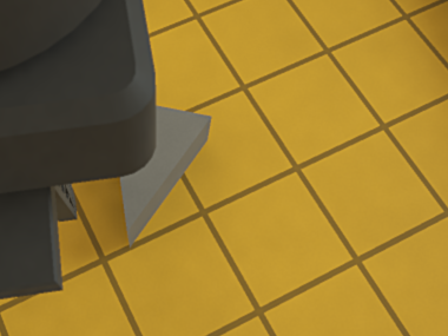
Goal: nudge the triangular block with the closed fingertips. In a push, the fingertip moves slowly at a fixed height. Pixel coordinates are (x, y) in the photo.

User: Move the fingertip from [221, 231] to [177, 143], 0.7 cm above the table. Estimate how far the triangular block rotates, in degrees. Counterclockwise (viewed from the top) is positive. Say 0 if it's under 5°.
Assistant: 30
